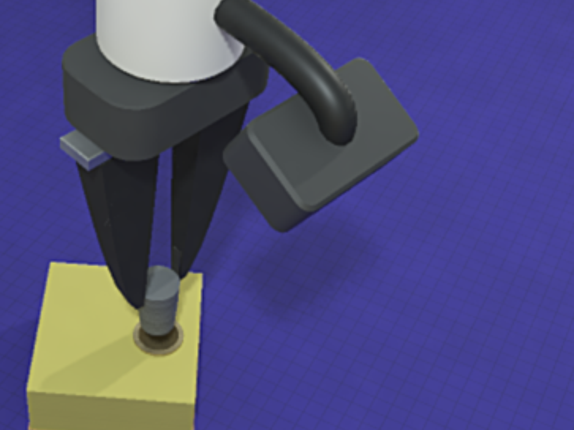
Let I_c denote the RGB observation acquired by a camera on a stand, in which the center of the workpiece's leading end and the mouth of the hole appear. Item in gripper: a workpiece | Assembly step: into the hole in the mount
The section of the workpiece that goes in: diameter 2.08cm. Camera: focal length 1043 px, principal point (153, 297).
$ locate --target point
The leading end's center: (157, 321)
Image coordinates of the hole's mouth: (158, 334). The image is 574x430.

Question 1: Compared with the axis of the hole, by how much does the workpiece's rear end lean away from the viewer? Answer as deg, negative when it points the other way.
-2
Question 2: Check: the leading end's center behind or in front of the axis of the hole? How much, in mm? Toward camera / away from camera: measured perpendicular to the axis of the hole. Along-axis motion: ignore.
Behind, 1.0 mm
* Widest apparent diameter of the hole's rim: 41 px
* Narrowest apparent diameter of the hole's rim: 32 px
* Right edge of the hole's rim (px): (178, 335)
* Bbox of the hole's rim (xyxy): [138, 318, 178, 350]
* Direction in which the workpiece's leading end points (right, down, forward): [0.00, 0.62, 0.78]
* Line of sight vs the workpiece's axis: 37°
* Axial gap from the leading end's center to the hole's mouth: 9.4 mm
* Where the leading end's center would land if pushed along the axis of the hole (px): (156, 332)
